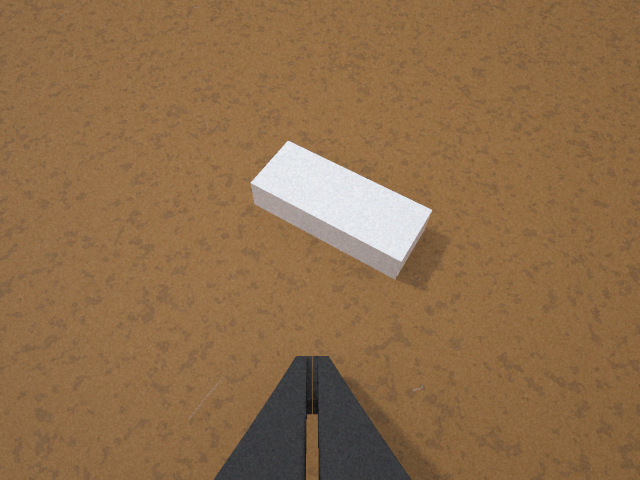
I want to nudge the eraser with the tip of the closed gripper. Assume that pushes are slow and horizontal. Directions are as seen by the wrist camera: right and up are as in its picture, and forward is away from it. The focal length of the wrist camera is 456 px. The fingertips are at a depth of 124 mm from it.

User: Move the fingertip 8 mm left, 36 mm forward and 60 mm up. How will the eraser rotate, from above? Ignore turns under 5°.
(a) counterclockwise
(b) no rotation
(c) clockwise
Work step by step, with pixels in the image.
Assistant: The push goes from [312, 362] to [291, 165].
In the image, it goes mostly up.
The center of mass is at [339, 207].
The push's line passes left of the center of mass.
Pushing up, left of the center of mass, turns it clockwise.
Answer: c

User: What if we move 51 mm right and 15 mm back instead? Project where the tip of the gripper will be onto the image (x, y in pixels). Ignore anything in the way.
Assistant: [525, 379]

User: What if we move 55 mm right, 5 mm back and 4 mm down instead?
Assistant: [521, 384]
